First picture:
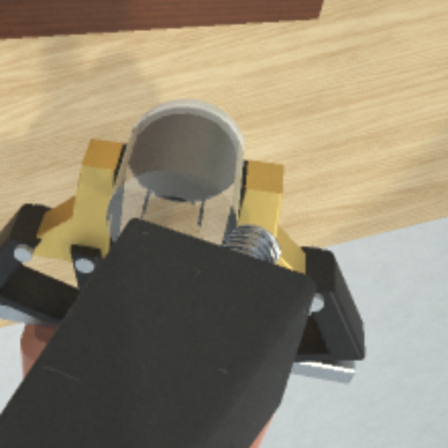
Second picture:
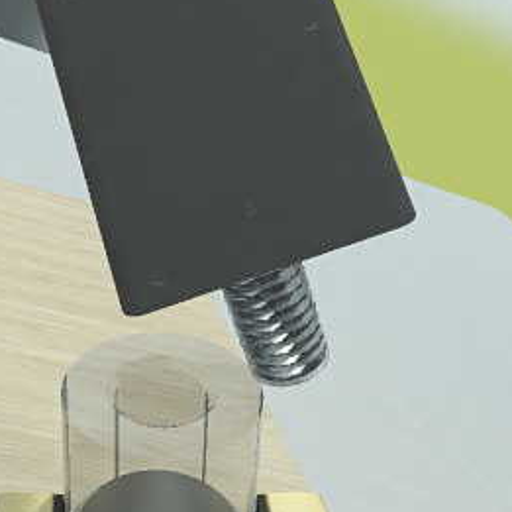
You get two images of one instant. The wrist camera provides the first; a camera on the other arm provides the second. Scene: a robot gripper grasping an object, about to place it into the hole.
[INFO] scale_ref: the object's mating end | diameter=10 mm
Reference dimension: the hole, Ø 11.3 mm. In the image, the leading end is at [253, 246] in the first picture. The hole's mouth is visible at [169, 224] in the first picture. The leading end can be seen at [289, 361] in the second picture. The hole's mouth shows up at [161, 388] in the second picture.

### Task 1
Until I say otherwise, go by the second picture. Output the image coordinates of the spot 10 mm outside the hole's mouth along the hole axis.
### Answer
[162, 316]
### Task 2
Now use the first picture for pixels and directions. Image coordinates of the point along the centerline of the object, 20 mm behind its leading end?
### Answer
[207, 313]
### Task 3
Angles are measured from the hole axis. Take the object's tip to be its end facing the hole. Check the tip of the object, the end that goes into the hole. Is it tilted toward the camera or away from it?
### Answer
Away from it
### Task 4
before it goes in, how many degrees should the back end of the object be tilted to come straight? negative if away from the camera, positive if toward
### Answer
-2°
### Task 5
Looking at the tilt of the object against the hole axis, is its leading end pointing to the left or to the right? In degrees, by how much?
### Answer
Right, 19°
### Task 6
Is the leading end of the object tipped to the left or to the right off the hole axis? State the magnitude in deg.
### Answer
Right, 19°
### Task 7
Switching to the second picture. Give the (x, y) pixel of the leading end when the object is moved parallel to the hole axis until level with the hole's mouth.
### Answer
[287, 384]
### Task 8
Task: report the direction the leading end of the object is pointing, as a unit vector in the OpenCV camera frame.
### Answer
[0.33, 0.89, 0.31]
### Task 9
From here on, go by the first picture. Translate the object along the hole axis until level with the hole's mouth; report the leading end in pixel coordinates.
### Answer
[254, 235]
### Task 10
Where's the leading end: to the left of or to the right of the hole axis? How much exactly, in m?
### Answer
Right, 0.0153 m
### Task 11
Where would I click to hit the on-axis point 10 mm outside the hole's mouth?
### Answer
[162, 259]
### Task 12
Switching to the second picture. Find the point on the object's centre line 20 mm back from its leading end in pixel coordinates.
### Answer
[242, 217]
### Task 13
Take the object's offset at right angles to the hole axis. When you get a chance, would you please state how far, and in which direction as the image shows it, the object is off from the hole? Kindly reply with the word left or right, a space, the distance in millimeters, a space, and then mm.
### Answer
right 15.0 mm
